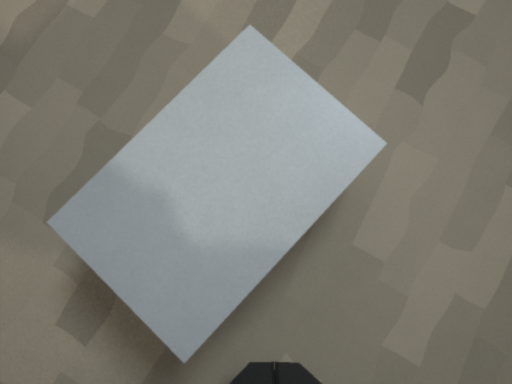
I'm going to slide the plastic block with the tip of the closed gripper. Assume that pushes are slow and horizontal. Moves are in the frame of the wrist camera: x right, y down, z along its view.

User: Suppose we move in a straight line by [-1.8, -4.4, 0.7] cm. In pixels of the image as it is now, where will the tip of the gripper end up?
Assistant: [208, 209]

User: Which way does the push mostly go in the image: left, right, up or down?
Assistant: up

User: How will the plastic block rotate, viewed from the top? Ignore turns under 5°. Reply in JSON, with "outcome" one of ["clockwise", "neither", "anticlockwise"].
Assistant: {"outcome": "clockwise"}

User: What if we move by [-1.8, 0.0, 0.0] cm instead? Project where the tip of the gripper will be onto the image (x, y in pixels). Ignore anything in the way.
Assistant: [208, 373]

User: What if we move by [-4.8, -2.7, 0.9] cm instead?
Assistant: [108, 266]
